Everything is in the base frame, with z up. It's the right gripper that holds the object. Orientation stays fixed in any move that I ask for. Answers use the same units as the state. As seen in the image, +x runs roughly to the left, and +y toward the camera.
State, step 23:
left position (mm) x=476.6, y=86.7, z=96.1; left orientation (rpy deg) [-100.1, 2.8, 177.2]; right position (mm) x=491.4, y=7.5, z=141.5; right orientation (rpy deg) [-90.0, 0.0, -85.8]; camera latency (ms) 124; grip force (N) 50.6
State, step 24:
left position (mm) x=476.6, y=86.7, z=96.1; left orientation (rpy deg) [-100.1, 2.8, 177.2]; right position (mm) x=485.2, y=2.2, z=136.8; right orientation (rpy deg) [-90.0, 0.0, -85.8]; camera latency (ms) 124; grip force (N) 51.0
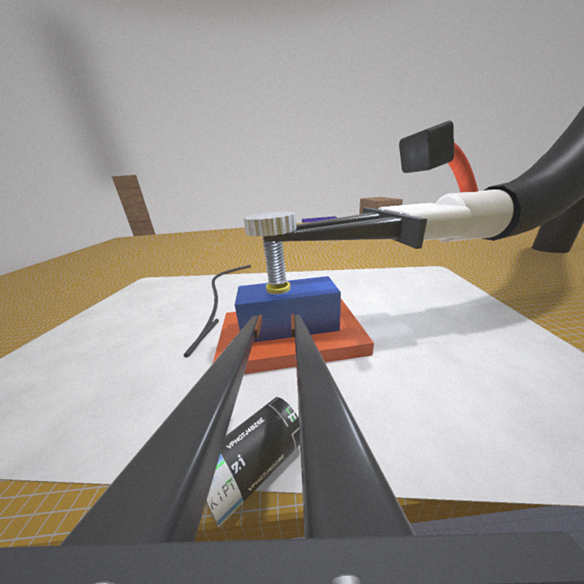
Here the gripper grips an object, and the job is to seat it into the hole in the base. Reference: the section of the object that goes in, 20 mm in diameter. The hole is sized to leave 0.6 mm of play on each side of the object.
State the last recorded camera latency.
124 ms

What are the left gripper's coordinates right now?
x=476.6, y=86.7, z=96.1
